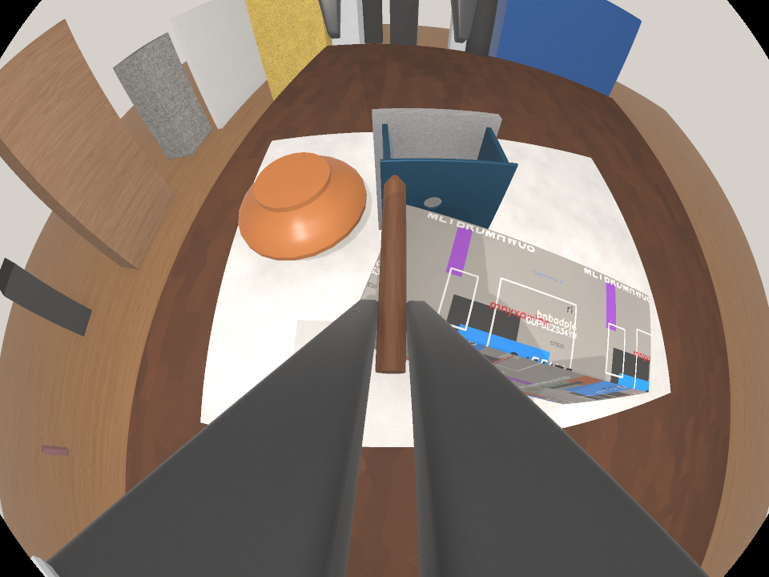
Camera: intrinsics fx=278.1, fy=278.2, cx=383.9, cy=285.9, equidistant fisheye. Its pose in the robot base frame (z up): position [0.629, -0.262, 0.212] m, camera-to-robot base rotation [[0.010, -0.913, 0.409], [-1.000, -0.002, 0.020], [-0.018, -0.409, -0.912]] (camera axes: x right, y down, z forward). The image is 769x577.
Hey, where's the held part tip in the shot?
[394, 177]
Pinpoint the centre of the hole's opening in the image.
[433, 203]
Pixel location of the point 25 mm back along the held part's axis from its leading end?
[394, 222]
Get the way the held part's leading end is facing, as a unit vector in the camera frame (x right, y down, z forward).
[0.03, -0.91, 0.41]
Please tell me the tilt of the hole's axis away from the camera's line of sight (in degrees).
49.9 degrees
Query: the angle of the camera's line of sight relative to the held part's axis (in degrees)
43.7 degrees
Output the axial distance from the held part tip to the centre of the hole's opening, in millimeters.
5 mm
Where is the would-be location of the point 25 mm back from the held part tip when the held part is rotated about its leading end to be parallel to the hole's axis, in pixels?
[398, 222]
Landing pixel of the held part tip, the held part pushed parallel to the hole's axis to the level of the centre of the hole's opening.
[394, 170]
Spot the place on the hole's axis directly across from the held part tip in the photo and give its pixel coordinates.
[434, 210]
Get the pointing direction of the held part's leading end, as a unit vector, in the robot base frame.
[1.00, -0.02, 0.00]
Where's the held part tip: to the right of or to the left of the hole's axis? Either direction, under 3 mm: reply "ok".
Left
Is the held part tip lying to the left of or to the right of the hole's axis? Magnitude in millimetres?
Left, 16 mm
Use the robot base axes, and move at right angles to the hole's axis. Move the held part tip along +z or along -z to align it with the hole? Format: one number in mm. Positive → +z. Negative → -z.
-24
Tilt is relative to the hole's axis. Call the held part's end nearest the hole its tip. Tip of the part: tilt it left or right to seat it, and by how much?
Left by 4.2°
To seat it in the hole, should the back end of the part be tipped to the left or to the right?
right
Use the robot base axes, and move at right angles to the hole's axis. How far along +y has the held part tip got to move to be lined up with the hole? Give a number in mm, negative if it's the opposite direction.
-20
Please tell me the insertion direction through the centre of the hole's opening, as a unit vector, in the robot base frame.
[1.00, 0.05, 0.00]
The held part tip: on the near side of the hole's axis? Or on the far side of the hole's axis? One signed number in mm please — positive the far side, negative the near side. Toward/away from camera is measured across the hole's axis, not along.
-27
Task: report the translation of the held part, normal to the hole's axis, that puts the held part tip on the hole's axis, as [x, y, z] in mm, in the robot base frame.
[1.0, -20.5, -23.6]
